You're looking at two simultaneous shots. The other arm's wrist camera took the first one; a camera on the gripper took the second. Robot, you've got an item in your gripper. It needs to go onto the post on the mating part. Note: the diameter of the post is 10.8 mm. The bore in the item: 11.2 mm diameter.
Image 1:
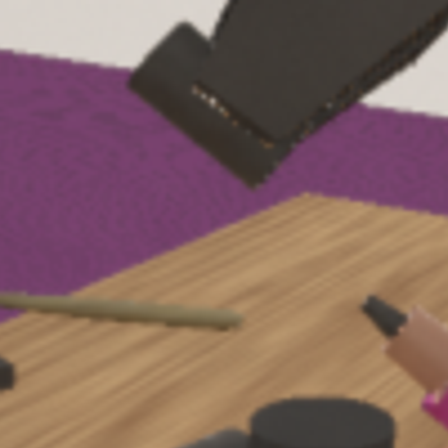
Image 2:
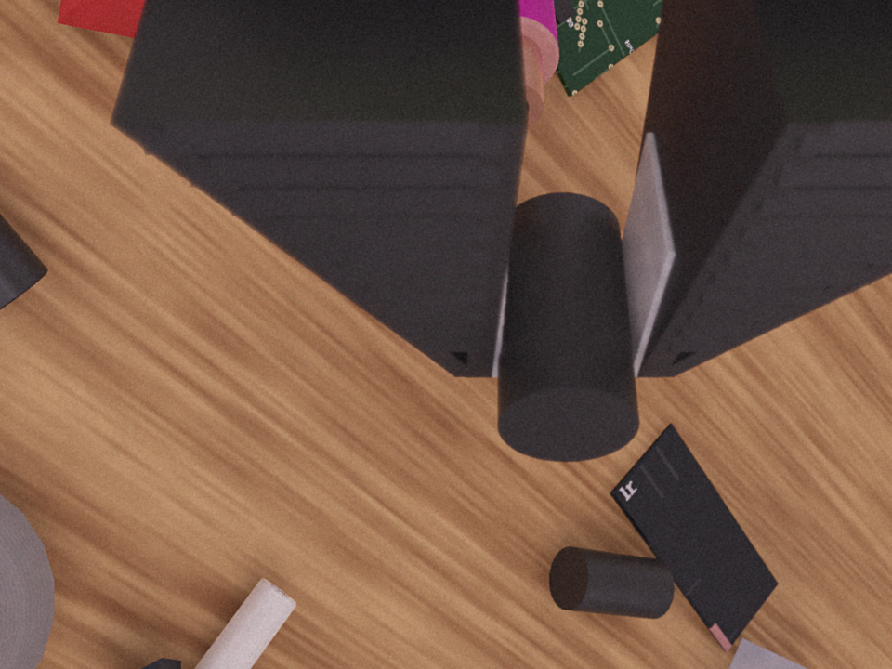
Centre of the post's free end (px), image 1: (365, 301)
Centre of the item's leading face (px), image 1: (284, 158)
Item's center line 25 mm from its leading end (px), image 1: (171, 65)
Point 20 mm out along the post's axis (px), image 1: (274, 228)
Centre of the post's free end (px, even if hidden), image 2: (513, 142)
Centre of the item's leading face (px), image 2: (559, 234)
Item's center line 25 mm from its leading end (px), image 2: (566, 400)
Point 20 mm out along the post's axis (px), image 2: (519, 243)
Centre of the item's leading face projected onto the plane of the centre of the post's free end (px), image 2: (546, 94)
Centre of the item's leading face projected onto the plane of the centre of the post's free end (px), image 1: (403, 255)
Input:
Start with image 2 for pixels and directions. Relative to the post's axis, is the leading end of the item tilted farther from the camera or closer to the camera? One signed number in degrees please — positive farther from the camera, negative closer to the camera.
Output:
2
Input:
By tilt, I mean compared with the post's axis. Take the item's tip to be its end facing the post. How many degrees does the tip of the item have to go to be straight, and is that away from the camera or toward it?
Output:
2°, toward the camera
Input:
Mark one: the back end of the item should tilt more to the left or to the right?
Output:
right
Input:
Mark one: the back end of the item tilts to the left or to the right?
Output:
left
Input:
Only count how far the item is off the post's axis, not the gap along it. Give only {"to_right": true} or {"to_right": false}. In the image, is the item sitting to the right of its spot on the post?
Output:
{"to_right": true}
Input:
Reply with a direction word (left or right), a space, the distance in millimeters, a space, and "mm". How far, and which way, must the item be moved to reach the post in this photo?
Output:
left 5.2 mm
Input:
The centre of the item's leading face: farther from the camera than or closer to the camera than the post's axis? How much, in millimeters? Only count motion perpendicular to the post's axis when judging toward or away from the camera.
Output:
Closer, 8.6 mm
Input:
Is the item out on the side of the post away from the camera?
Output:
No
